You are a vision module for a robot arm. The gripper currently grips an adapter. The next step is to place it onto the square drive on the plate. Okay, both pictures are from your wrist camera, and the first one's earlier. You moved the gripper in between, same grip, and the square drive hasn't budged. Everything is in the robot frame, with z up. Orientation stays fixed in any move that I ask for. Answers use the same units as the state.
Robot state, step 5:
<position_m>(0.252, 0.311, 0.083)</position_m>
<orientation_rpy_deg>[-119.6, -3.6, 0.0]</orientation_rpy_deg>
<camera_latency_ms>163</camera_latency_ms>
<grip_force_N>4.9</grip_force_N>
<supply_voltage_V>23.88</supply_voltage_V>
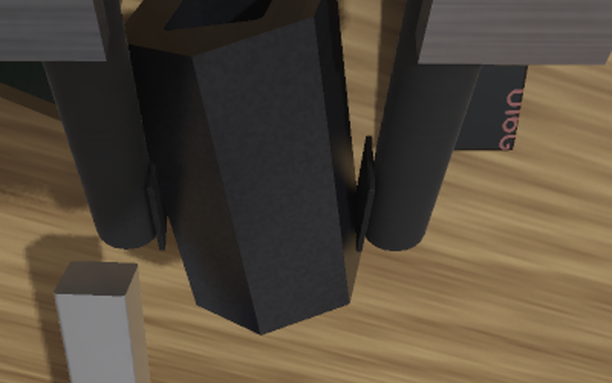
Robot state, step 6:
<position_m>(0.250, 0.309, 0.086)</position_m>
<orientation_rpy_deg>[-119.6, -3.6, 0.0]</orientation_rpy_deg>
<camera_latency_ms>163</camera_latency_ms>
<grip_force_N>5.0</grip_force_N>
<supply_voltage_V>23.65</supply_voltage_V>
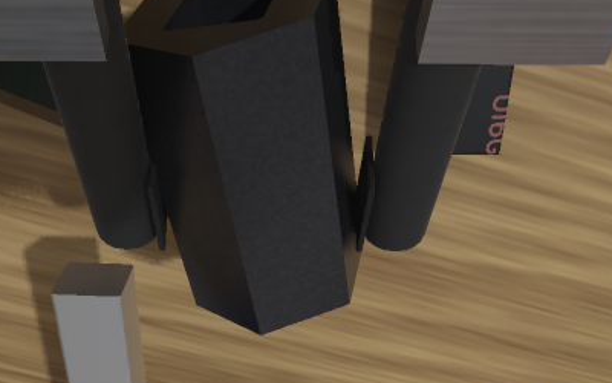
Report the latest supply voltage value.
23.65 V
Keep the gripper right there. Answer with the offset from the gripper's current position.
(0.000, 0.000, 0.000)
